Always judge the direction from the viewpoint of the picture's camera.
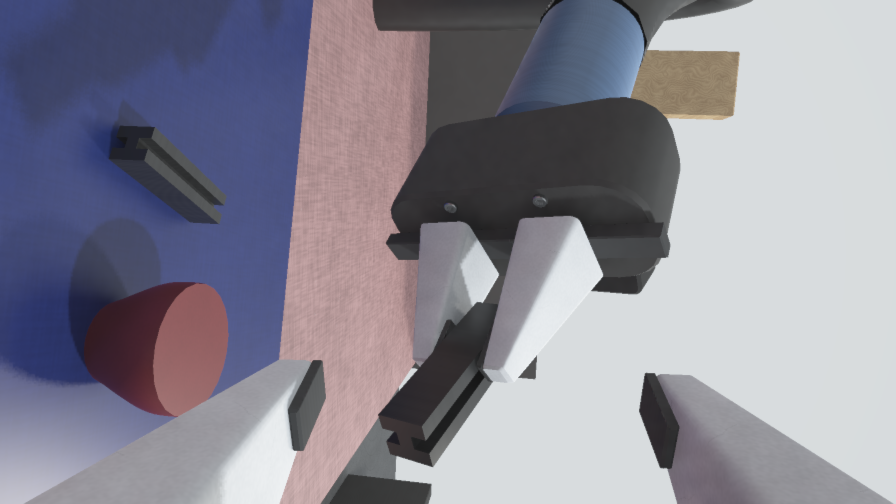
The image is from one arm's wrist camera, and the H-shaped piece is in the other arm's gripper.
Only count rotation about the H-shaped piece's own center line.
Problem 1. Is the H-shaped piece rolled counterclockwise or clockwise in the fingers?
Clockwise
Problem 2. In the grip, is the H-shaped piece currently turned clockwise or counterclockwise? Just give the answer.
Clockwise
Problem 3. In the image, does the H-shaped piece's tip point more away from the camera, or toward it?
Toward
